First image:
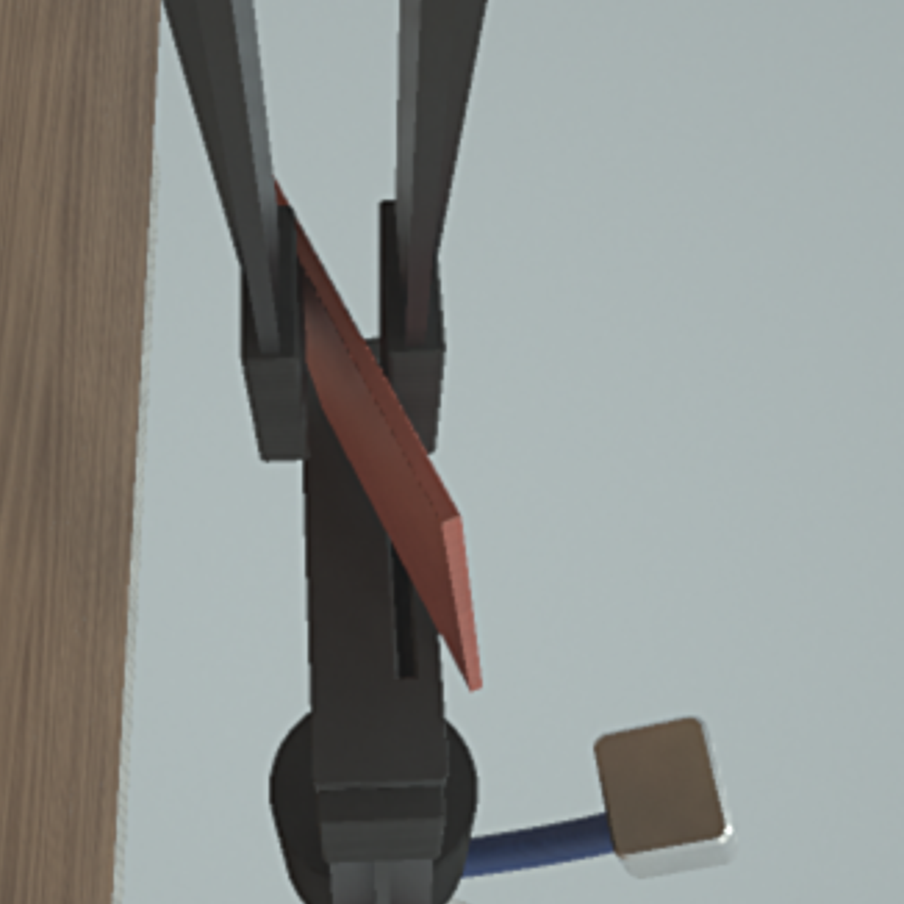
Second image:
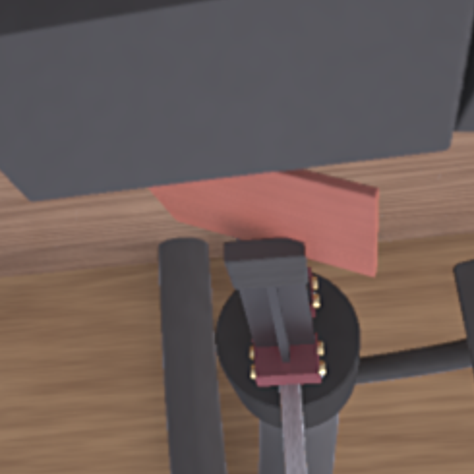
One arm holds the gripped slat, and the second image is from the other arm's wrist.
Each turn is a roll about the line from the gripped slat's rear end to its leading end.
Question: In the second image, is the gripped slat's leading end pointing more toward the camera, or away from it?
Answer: toward
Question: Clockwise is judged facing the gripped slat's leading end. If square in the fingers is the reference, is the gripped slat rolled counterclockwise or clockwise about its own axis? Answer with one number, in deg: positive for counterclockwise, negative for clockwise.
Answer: -22
